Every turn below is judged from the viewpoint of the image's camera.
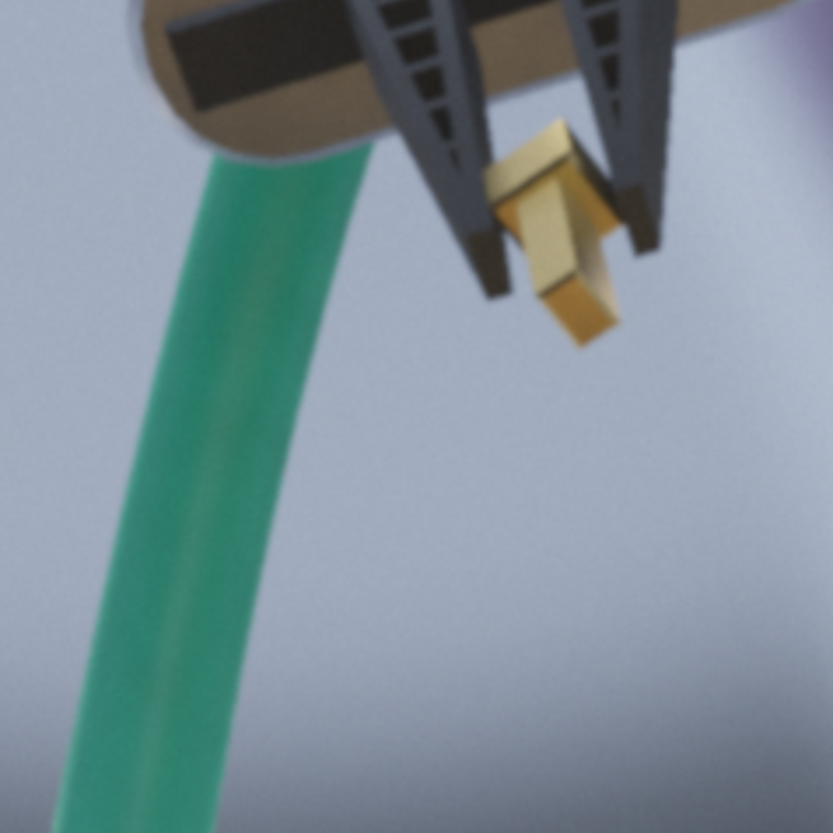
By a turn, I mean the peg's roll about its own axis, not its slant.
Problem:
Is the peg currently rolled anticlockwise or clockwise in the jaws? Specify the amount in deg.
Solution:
19° anticlockwise
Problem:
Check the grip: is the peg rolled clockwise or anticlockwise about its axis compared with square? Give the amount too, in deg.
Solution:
19° anticlockwise
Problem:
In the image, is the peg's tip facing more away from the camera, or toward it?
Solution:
Toward
